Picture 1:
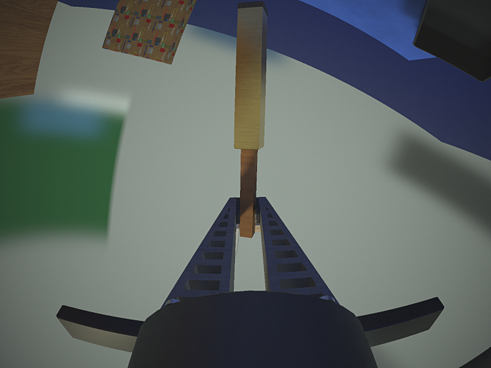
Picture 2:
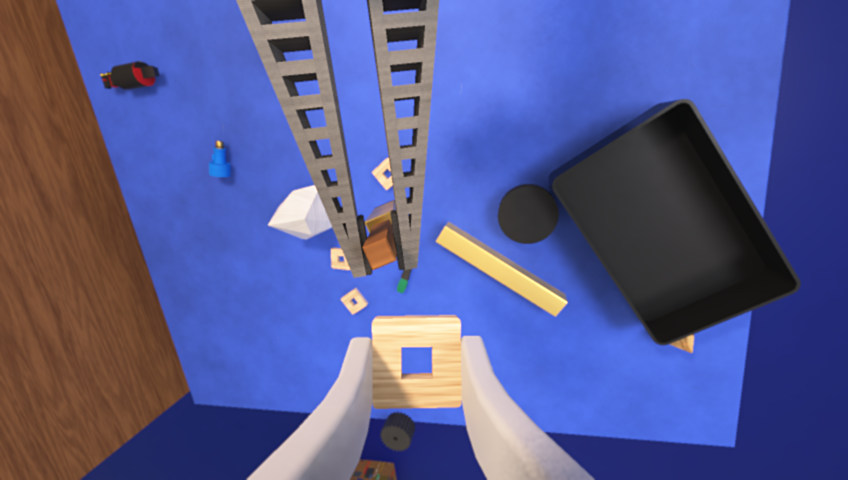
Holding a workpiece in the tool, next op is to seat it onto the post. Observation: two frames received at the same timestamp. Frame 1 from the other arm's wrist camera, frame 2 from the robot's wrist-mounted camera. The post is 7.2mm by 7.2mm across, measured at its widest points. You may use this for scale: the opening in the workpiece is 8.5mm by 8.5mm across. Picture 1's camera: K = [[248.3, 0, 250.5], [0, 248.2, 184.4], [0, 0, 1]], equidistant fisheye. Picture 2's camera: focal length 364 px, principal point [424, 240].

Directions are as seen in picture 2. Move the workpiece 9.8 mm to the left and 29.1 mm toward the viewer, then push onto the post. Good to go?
No. Tilt the workpiece's back end 2.9 deg to the right and 11.7 deg away from the viewer, pivoting on its leading end. Turn it 22.3 deg anticlockwise, as seen from its back end. Then make that move, and guide it straight on.
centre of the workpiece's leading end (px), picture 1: [256, 221]
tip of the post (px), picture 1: [247, 235]
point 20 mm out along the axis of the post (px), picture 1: [246, 264]
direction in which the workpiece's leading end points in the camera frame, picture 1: [0.05, -1.00, -0.05]
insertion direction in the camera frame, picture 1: [0.03, -0.97, -0.26]
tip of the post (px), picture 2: [379, 254]
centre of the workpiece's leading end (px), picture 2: [416, 357]
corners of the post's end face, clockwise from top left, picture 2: [364, 248], [385, 240], [394, 260], [373, 268]
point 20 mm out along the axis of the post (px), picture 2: [375, 272]
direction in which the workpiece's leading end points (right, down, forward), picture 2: [-0.02, 0.04, 1.00]
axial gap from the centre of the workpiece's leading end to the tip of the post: 4.2 mm
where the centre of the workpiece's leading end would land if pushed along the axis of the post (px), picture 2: [415, 351]
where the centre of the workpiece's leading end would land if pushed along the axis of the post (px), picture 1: [256, 215]
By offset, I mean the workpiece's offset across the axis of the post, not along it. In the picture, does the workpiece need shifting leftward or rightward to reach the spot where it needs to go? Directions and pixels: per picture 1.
It needs shifting leftward.
